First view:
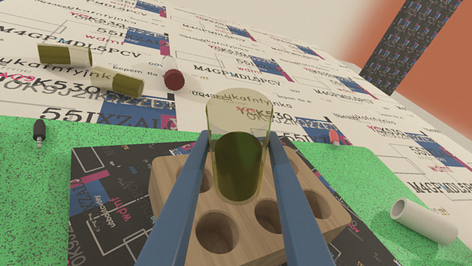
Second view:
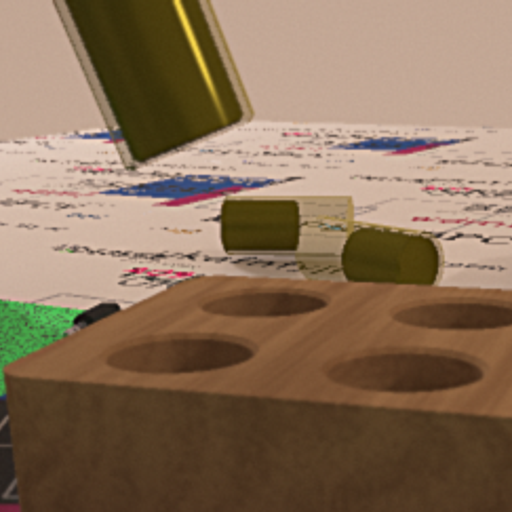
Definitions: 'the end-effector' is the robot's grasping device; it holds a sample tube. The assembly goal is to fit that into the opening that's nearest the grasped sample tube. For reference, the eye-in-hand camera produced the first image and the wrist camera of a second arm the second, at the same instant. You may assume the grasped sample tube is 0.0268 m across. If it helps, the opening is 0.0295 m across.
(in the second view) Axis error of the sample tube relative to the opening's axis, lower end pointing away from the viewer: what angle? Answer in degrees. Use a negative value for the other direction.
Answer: -6
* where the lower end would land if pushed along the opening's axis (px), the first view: [219, 223]
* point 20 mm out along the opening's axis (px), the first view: [226, 212]
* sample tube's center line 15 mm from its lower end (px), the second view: [159, 68]
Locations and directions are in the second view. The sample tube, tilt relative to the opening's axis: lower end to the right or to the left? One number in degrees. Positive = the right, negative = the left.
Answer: 20
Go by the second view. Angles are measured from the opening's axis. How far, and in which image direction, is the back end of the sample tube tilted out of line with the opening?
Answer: 20° to the left
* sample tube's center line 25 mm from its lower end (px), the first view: [238, 158]
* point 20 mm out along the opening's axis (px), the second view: [173, 251]
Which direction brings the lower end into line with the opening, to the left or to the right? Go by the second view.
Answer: left
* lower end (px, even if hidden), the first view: [237, 184]
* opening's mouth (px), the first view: [218, 230]
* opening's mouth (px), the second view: [179, 351]
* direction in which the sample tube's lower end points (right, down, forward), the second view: [0.37, 0.88, 0.30]
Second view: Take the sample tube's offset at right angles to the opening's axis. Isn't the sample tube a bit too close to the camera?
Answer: No
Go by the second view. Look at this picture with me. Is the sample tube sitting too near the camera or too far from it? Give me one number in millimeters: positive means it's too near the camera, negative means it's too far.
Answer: -2.7 mm
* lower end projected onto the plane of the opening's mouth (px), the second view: [203, 347]
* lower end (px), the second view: [191, 146]
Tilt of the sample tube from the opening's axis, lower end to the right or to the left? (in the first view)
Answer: right
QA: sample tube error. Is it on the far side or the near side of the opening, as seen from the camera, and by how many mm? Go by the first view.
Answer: Far side, 5.4 mm
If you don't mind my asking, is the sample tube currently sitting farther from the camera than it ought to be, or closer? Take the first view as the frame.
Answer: farther
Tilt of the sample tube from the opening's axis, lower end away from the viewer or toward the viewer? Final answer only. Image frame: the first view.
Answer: away
